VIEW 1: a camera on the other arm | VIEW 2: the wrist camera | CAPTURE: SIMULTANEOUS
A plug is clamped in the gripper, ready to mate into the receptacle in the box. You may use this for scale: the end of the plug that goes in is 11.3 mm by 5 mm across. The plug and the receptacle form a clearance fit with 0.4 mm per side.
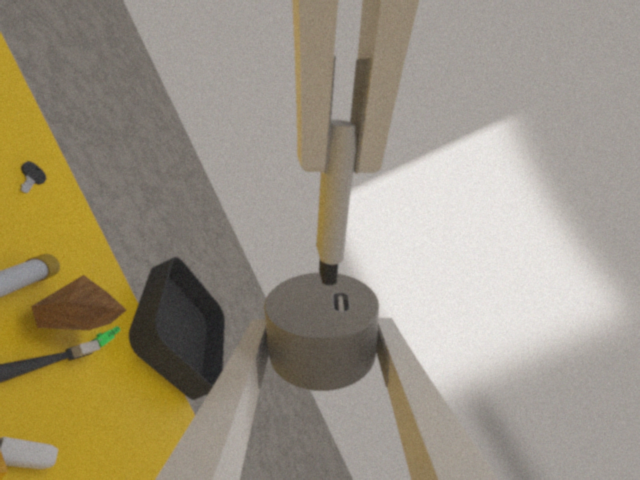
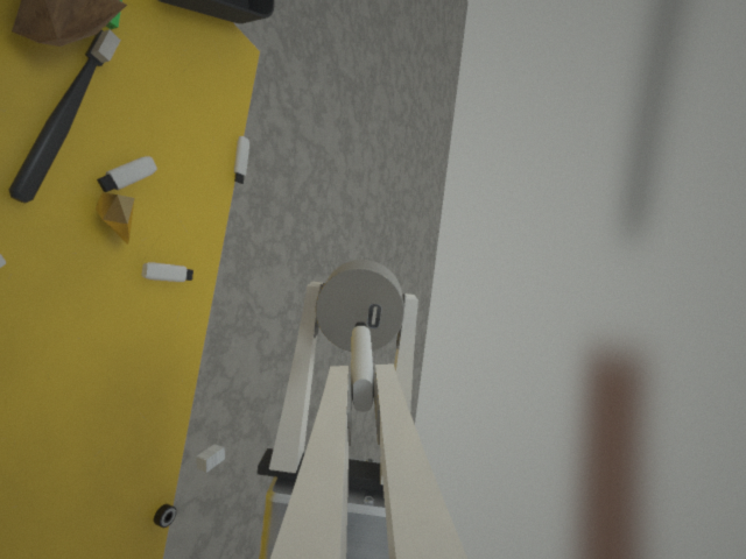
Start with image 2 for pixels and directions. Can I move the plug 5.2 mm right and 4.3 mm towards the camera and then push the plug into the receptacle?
No. Swing the plug's rear end 4° left and 2° towards the camera, pivoting on its tip. Twist it 8° clockwise, as seen from its rear end. Then make that move, and guide it straight in.
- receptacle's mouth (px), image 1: (341, 301)
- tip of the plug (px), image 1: (327, 276)
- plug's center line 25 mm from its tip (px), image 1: (333, 209)
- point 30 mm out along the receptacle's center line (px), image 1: (341, 227)
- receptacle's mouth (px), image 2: (374, 316)
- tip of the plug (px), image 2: (360, 333)
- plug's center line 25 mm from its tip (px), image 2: (361, 359)
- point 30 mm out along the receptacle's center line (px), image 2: (372, 339)
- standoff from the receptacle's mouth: 13.6 mm
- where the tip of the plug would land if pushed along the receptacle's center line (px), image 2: (362, 323)
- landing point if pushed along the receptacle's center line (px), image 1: (327, 308)
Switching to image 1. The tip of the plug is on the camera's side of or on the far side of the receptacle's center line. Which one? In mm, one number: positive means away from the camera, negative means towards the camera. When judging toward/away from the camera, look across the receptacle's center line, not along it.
-4.6
